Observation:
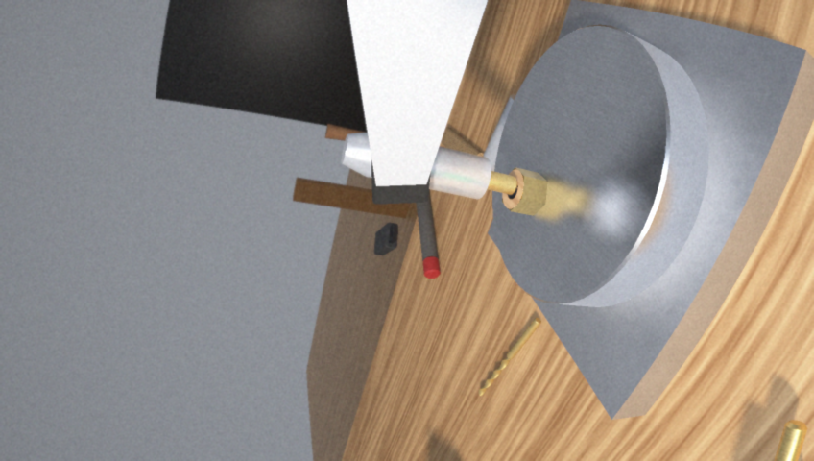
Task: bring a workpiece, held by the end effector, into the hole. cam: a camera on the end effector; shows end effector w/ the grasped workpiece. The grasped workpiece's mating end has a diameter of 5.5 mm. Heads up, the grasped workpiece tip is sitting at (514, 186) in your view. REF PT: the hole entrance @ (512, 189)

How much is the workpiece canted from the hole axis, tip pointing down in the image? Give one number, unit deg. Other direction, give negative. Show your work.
Tip at (514, 186)
50 mm back along its center line: (345, 149)
If it were straight, that would be at (345, 152)
The difference has a component of 3.3 px up in the image
At about 3.86 px/mm, that's 3.3 / 3.86 = 0.9 mm
Its rear end leans asin(0.9 / 50) = 1° that way, so its tip points down in the image
=> +1
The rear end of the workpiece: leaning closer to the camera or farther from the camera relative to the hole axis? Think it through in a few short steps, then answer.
If it were straight, the workpiece would be seen about 60° from end-on
It's seen about 62° from end-on
Its rear end leans 62 - 60 = 2° farther from the camera, so its tip points closer to the camera
=> farther
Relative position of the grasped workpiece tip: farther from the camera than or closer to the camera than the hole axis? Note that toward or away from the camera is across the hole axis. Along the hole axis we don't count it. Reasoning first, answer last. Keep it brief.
Tip at (514, 186), hole at (512, 189)
Gap along the axis ≈ 0.2 mm
Pushed straight in, it lands at (515, 186)
Its miss has a component of 1.8 px closer to the camera
Scale that way ≈ 1.68 px/mm
Offset = 1.8 / 1.68 = 1.1 mm
=> closer
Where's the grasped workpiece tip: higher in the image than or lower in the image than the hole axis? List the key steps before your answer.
Tip at (514, 186), hole at (512, 189)
Gap along the axis ≈ 0.2 mm
Pushed straight in, it lands at (515, 186)
Its miss has a component of 3.4 px up in the image
Scale that way ≈ 3.4 px/mm
Offset = 3.4 / 3.4 = 1.0 mm
=> higher
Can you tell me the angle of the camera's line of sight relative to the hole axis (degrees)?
60
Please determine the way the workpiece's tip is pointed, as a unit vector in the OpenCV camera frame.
[0.95, 0.16, 0.28]
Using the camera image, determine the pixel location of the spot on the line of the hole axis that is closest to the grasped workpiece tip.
(512, 189)
